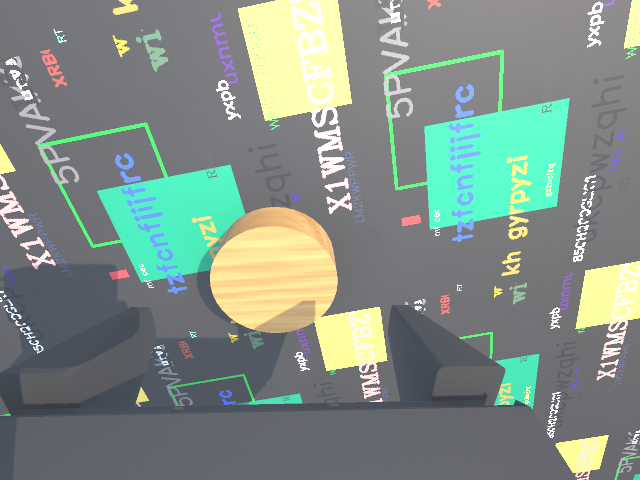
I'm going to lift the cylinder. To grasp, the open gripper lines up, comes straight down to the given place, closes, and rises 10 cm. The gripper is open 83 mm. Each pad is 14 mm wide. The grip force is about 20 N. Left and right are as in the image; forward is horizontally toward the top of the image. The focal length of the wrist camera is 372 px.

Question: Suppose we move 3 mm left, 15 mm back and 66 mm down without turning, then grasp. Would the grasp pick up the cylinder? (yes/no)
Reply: yes

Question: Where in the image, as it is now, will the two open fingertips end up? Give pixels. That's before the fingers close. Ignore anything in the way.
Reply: (199, 263) and (356, 263)

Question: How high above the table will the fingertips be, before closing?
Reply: 16 mm
